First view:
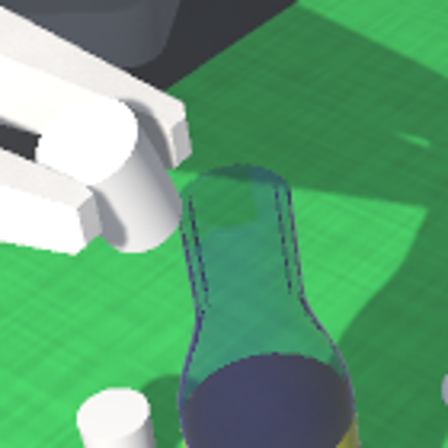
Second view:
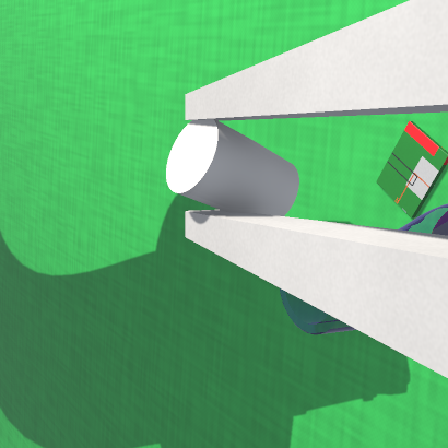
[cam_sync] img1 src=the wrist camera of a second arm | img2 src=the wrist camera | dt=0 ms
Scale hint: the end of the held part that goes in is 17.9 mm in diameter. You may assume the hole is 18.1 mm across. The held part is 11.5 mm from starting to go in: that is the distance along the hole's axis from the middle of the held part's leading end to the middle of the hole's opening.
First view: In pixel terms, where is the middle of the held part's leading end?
(142, 216)
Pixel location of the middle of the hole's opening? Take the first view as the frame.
(233, 198)
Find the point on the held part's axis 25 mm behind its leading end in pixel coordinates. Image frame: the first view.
(87, 142)
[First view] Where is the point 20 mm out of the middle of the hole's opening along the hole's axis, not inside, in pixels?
(220, 117)
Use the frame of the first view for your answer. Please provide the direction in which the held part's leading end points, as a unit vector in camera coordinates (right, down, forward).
[0.23, 0.53, 0.82]
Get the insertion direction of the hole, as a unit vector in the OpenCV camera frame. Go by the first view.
[0.05, 0.79, 0.61]
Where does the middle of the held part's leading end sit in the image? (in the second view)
(275, 192)
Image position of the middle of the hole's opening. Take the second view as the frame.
(307, 286)
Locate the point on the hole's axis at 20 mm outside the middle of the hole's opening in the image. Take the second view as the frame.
(240, 293)
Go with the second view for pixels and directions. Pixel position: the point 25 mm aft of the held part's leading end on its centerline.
(191, 154)
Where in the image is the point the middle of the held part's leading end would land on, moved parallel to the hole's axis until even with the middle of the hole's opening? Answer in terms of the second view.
(313, 191)
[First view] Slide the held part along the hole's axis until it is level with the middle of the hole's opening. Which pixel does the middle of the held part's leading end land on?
(152, 262)
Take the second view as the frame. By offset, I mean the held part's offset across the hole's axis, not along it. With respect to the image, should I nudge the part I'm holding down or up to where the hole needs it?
down
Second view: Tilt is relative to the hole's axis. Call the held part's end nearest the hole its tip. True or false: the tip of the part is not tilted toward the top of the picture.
True
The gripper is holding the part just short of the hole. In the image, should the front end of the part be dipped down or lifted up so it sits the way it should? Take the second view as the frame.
up
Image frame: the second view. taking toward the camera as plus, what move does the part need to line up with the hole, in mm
-5.6 mm
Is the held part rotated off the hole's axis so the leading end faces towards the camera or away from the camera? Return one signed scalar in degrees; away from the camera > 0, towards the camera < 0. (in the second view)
4
